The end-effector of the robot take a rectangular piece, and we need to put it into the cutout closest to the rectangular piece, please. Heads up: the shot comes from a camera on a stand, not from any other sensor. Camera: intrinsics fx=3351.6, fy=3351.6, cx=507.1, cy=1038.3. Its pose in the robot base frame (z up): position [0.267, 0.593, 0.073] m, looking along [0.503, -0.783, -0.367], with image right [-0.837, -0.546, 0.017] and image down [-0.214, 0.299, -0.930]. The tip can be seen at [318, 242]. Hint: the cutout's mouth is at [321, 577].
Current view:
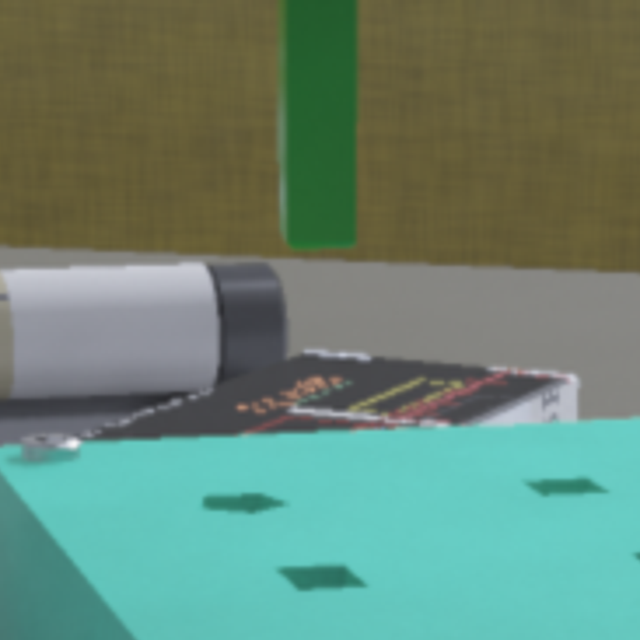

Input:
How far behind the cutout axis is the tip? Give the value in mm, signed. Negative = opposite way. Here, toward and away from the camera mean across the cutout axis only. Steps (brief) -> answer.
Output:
Tip at [318, 242], cutout at [321, 577]
Gap along the axis ≈ 26.3 mm
Pushed straight in, it lands at [319, 580]
Its miss has a component of 2.8 px toward the viewer
Scale that way ≈ 3.02 px/mm
Offset = 2.8 / 3.02 = 0.9 mm
So: -0.9
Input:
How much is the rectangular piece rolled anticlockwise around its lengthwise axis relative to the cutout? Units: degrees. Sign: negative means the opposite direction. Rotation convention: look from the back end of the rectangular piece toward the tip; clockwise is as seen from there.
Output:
-10
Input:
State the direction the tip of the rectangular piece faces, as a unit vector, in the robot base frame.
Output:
[0.00, 0.00, -1.00]
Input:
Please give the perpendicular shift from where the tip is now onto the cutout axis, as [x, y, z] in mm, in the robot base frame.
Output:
[0.4, -0.8, 0.0]
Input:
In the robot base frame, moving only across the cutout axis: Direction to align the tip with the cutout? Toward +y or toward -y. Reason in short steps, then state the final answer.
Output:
Move to the right ≈ 0.2 mm, along [-0.81, -0.59, 0.00]
Move away from the viewer ≈ 0.9 mm, along [0.59, -0.81, 0.00]
y: 0.2 × -0.59 + 0.9 × -0.81 = -0.8 mm
So: -y
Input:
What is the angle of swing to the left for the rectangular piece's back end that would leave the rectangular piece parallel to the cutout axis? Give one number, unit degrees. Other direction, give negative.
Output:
0
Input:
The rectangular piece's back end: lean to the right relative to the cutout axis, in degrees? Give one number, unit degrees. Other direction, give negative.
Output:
0
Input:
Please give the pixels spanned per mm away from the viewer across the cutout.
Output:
3.0
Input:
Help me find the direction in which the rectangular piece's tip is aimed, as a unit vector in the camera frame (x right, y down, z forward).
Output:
[-0.02, 0.93, 0.37]
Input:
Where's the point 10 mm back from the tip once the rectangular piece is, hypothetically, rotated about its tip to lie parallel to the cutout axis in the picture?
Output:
[317, 107]
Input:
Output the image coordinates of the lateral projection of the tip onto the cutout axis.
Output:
[320, 241]
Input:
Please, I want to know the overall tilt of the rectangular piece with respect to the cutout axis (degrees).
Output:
0
